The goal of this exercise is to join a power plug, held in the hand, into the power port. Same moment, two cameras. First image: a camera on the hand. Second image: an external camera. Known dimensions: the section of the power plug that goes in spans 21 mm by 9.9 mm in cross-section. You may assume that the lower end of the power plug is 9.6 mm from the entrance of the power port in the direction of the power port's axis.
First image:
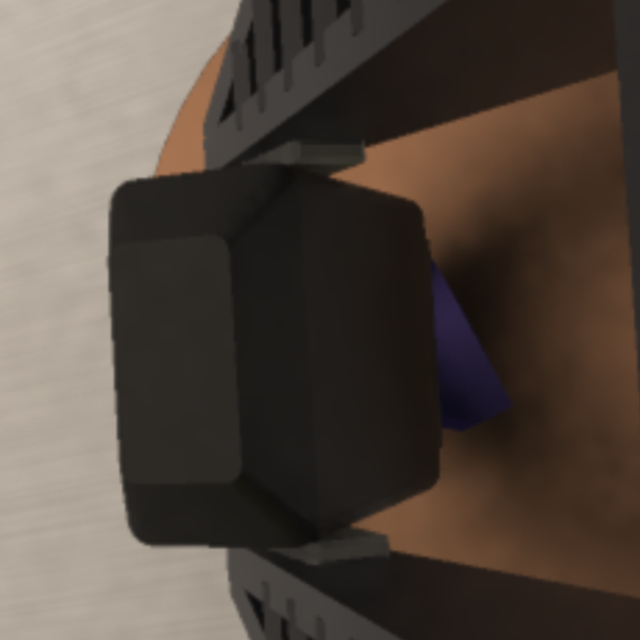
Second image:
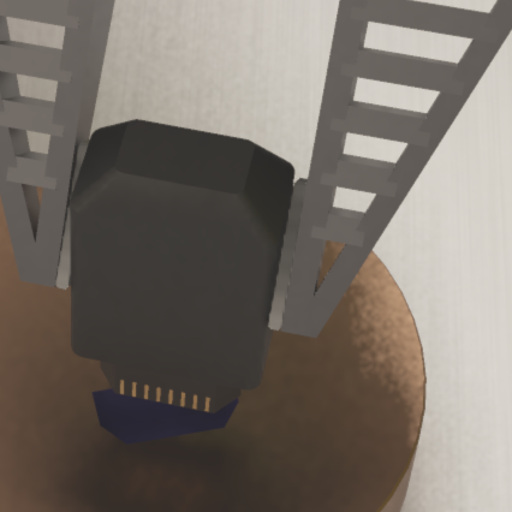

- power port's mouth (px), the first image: (423, 339)
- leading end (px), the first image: (389, 345)
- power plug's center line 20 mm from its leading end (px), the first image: (322, 350)
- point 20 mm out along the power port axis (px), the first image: (365, 342)
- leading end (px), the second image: (171, 377)
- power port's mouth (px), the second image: (168, 407)
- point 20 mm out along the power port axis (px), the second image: (172, 330)
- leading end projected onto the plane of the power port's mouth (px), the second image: (169, 413)
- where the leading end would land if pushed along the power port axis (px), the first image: (416, 343)

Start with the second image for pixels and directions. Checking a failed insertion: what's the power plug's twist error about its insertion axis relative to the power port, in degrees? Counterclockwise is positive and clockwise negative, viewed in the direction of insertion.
-25°

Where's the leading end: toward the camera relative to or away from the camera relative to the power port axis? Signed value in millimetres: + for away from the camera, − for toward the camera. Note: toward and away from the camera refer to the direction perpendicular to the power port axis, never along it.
-0.9

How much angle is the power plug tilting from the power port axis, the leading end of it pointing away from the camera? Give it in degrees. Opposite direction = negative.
0

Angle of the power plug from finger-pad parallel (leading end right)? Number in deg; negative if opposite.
0

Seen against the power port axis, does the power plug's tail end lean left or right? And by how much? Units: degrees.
0 degrees
